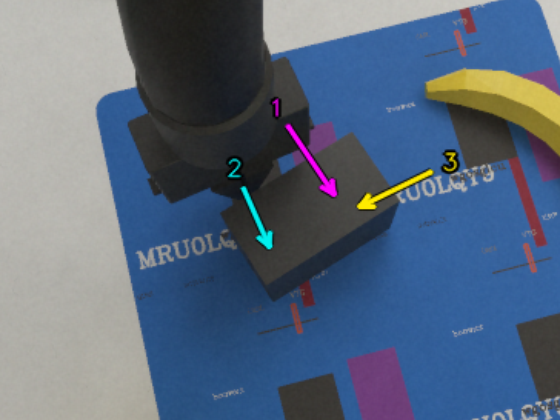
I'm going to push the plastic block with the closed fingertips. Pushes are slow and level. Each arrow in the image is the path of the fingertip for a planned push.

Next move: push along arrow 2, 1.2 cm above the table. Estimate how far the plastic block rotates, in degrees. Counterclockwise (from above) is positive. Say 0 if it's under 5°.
32
